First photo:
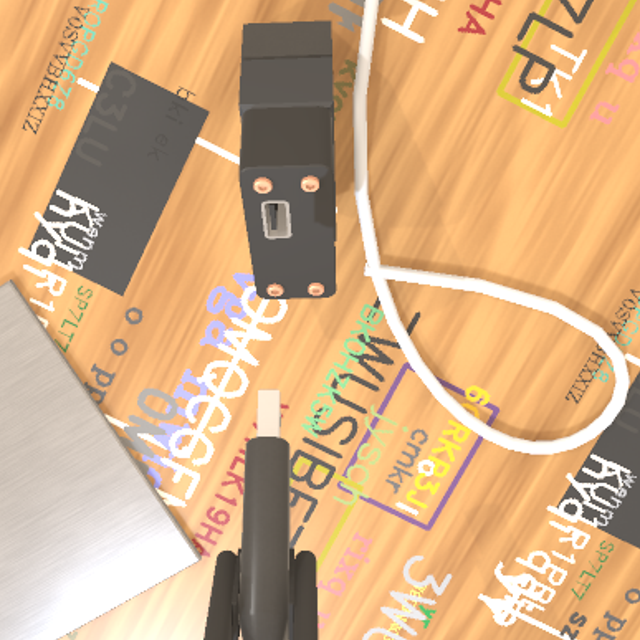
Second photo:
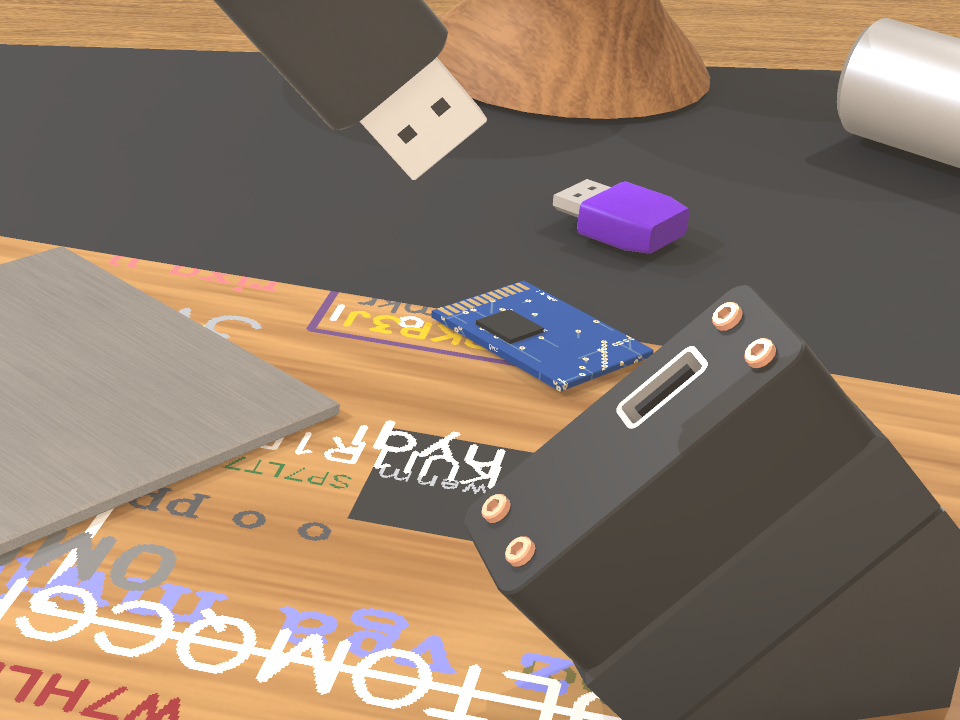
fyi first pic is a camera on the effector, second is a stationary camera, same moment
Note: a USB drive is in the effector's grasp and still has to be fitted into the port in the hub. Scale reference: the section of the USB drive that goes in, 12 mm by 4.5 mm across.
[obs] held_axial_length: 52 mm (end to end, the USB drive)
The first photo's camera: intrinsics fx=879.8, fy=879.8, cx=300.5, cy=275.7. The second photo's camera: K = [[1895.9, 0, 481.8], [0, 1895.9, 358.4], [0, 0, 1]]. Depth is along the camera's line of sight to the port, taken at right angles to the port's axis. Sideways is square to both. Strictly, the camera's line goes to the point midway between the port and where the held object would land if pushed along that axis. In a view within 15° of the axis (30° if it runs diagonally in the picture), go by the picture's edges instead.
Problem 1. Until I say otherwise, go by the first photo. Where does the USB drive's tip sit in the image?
[269, 402]

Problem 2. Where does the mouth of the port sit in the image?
[276, 220]

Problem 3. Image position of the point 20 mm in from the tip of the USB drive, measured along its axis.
[267, 492]

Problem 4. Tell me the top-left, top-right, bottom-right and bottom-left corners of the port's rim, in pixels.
[264, 203], [285, 203], [288, 235], [268, 236]

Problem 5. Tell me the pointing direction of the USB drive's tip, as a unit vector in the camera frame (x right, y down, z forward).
[0.00, -0.81, 0.59]

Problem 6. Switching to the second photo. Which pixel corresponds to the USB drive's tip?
[446, 144]

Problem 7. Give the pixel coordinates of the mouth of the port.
[661, 387]

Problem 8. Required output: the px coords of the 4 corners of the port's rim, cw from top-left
[620, 407], [689, 350], [703, 367], [633, 425]

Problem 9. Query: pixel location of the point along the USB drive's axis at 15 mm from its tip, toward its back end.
[373, 61]

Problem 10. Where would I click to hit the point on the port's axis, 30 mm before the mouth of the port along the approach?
[540, 249]

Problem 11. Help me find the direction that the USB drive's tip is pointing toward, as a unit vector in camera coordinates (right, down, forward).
[0.58, 0.61, 0.54]

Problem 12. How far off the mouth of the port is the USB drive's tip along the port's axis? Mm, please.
50.2 mm

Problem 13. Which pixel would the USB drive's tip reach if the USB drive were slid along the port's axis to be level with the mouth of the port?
[658, 386]

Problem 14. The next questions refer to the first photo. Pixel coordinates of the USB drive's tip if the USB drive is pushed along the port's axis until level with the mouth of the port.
[274, 220]

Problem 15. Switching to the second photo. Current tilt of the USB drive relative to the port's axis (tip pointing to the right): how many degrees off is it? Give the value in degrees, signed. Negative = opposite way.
0.0

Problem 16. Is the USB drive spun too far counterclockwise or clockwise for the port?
Clockwise

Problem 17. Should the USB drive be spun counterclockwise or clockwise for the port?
Counterclockwise

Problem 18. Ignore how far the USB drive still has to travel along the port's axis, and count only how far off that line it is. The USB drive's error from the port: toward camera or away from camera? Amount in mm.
Away from camera, 0.6 mm.

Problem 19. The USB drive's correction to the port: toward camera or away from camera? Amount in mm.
Toward camera, 0.6 mm.
